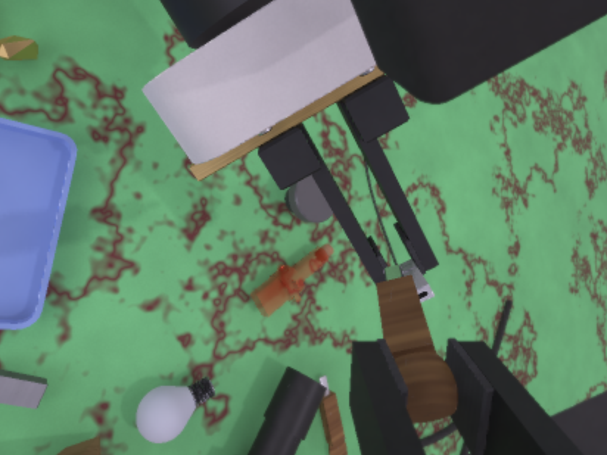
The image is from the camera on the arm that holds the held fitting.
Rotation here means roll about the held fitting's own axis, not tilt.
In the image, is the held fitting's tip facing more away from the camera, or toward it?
Away
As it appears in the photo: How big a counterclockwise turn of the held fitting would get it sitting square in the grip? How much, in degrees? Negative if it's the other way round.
-22
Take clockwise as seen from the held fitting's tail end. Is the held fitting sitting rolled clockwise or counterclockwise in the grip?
Counterclockwise
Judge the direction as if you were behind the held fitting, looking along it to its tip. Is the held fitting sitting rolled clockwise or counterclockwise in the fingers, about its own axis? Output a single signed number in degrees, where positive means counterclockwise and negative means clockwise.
+22
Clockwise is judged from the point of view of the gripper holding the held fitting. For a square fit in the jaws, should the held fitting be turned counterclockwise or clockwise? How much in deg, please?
Clockwise, 22 degrees
